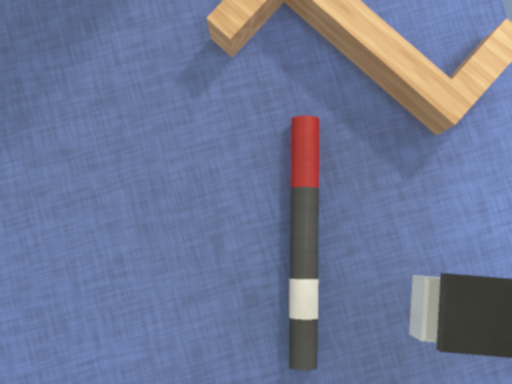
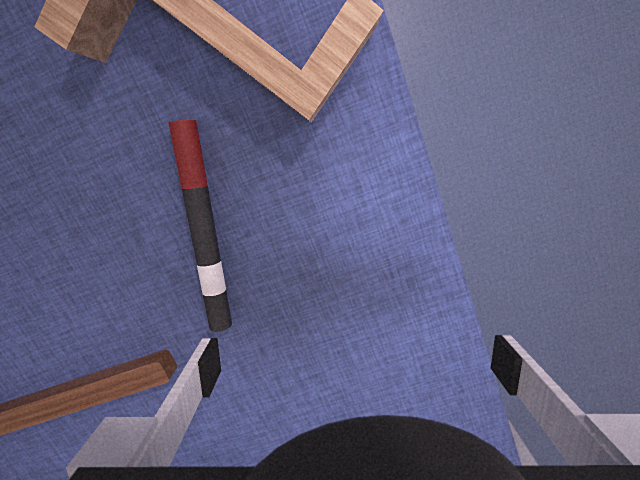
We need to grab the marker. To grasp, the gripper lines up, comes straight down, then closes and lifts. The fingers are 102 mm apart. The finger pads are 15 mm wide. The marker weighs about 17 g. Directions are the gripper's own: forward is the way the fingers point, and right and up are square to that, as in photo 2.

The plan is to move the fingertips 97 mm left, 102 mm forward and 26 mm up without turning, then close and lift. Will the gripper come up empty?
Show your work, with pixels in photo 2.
Open fingertips: (112, 225) and (270, 223)
Their height above the table: 14 mm
Way in: clear.
The fingers overlap it by 2 mm from their tips.
They meet a corner or a slope.
That's too steep for friction to hold.
Answer: Yes

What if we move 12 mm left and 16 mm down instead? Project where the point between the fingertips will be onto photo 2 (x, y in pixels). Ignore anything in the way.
(324, 387)

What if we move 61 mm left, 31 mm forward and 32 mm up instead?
(209, 247)

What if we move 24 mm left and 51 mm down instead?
(297, 458)

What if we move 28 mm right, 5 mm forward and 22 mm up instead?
(429, 292)
